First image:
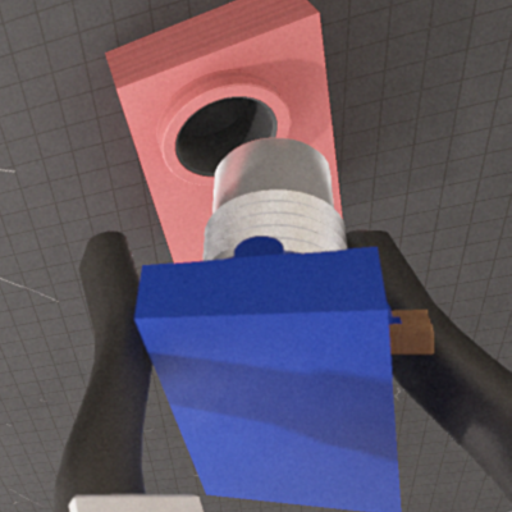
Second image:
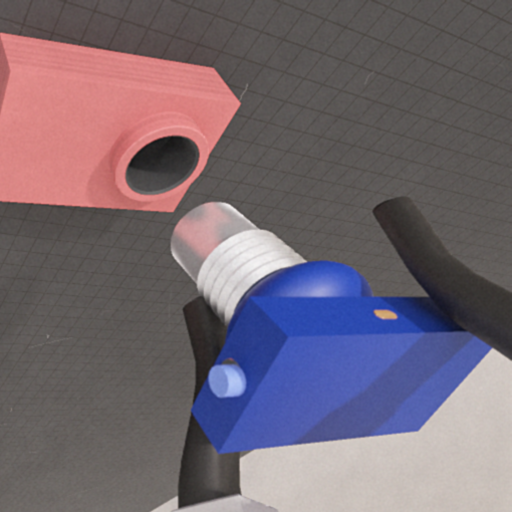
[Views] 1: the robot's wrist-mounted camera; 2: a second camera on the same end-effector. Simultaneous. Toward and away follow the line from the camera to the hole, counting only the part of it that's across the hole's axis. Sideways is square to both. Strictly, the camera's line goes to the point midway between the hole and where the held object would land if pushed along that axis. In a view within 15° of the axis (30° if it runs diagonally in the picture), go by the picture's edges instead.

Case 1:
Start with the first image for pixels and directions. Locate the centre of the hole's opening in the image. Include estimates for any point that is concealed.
[225, 138]
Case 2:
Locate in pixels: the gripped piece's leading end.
[270, 175]
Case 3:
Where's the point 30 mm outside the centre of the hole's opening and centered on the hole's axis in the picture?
[262, 211]
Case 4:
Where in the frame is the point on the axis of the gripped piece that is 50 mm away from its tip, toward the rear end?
[274, 361]
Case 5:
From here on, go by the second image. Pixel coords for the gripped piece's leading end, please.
[203, 233]
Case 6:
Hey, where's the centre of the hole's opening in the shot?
[162, 166]
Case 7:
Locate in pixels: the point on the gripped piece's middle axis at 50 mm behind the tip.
[321, 349]
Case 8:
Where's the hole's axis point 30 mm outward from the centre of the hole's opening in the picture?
[198, 235]
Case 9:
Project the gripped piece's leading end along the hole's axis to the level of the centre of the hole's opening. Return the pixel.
[172, 176]
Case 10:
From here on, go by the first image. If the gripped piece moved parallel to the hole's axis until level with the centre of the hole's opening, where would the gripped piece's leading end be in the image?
[236, 115]
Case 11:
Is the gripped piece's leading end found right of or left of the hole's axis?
right
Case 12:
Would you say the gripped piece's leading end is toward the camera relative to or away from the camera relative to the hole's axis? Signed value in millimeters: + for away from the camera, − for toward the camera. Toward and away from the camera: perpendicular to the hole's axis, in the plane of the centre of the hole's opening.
-5
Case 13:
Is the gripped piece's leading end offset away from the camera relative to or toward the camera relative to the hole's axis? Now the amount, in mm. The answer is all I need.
toward, 5 mm
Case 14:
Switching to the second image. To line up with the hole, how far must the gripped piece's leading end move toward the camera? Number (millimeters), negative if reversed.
7
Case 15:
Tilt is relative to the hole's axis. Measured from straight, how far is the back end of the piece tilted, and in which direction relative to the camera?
11°, toward the camera
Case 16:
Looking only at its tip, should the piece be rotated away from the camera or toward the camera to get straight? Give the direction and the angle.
Toward the camera, 11°
